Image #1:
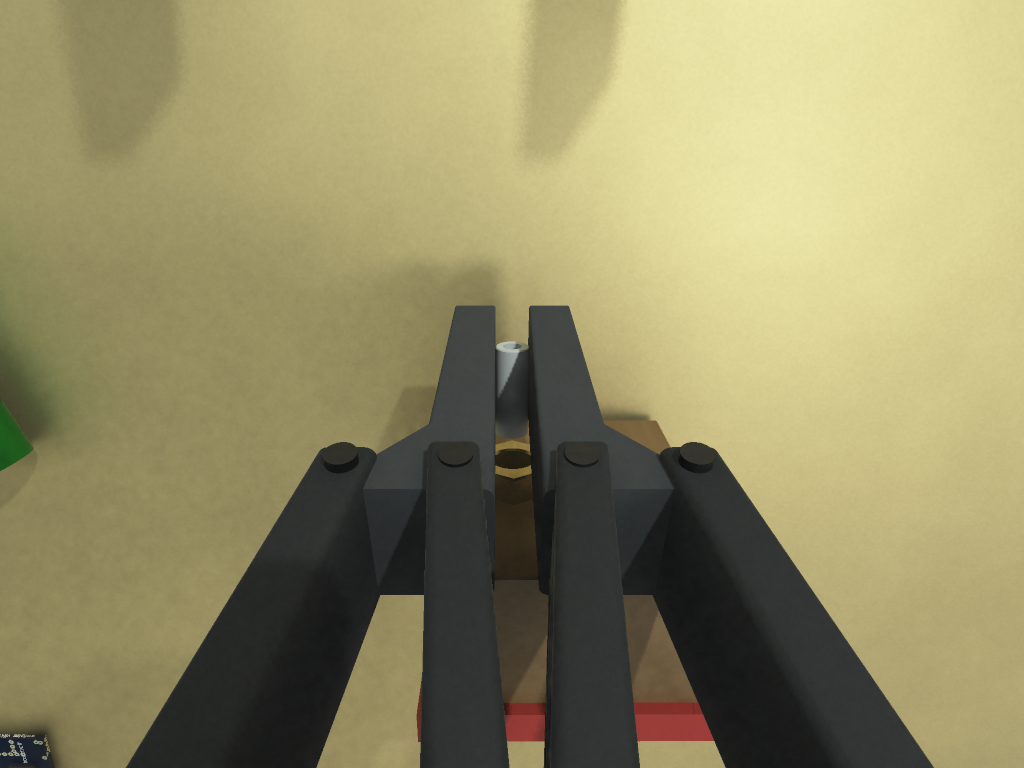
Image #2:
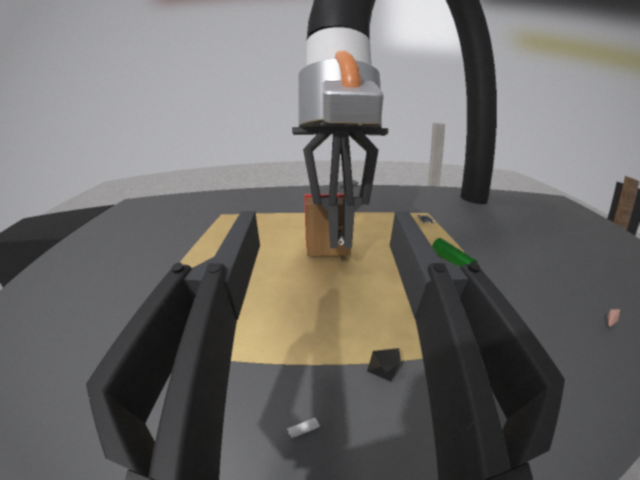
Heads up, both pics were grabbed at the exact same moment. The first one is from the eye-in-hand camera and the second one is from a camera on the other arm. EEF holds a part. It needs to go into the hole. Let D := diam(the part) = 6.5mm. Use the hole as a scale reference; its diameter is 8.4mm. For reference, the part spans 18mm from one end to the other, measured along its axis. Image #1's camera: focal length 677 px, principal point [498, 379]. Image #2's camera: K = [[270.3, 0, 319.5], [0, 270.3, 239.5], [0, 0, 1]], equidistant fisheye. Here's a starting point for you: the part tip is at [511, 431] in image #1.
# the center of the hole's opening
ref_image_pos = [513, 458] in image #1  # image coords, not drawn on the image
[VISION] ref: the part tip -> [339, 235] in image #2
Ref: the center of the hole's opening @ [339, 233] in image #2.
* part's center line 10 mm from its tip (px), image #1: [512, 384]
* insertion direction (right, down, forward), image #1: [0.01, 0.94, 0.35]
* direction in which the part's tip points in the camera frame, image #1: [0.00, 0.94, 0.35]
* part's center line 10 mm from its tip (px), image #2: [340, 239]
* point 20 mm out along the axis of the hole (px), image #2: [340, 241]
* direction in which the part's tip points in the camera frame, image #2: [0.01, -0.44, 0.90]
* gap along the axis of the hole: 6.4 mm
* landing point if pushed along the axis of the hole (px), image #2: [339, 232]
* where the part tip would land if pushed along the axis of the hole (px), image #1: [511, 460]

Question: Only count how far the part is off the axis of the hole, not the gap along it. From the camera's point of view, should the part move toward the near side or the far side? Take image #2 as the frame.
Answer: Toward the far side.

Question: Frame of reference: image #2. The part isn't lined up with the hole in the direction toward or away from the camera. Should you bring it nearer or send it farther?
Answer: Farther
